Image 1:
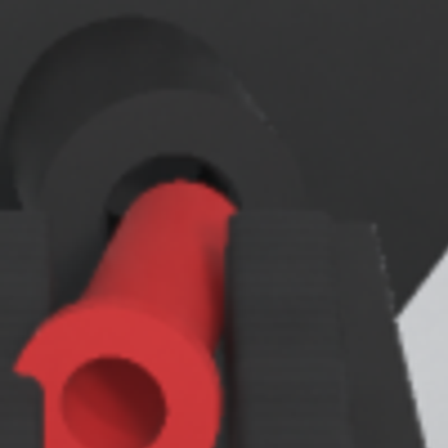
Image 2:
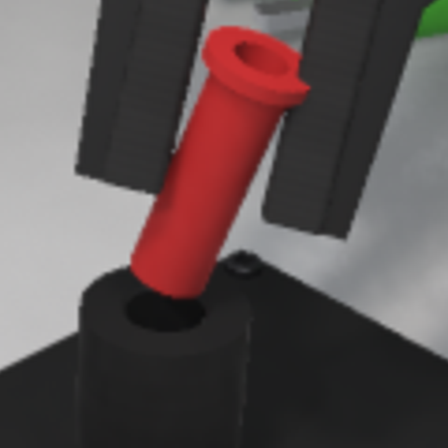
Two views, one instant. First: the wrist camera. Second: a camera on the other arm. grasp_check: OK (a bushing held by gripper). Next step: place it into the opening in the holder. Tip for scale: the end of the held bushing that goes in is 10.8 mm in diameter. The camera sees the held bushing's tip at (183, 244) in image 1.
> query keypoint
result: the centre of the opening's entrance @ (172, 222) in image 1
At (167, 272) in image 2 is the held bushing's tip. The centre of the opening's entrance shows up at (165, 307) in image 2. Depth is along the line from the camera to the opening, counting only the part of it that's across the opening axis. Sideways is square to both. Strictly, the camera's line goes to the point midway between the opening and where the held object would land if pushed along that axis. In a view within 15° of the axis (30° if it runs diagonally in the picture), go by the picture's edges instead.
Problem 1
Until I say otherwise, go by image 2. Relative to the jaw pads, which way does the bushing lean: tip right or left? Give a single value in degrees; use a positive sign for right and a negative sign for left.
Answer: -9
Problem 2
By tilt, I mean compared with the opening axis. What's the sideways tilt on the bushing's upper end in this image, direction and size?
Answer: Right, 18°
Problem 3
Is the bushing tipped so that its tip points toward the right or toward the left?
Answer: Its tip points toward the left.
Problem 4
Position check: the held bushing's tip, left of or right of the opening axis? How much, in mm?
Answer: 0 mm
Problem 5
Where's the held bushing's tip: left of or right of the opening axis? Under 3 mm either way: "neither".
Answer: neither
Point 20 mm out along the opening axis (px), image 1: (213, 303)
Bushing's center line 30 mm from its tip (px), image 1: (122, 385)
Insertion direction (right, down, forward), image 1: [-0.14, -0.20, 0.97]
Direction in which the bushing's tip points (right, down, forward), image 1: [0.16, -0.21, 0.96]
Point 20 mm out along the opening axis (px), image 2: (173, 178)
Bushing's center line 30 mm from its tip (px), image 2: (249, 84)
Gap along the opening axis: 6 mm
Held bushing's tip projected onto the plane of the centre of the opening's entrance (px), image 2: (165, 307)
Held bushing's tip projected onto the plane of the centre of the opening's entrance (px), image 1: (172, 223)
